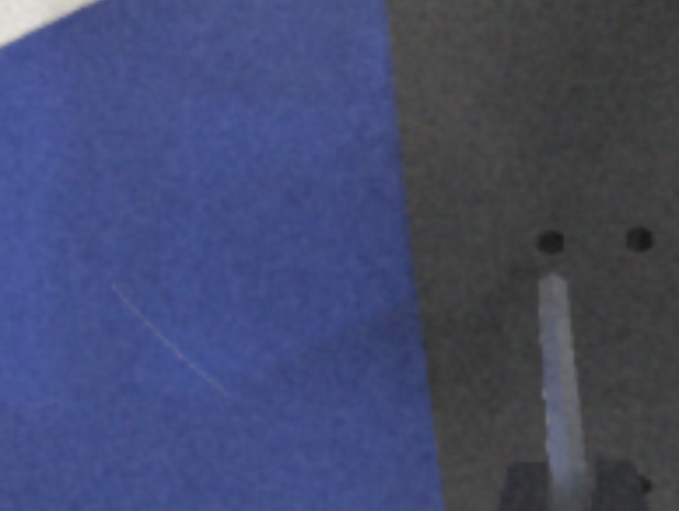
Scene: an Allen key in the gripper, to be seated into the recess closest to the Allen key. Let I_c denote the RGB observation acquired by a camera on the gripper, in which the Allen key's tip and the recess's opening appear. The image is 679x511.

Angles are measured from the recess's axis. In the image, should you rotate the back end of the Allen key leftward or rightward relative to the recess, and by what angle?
Leftward, 3.0°
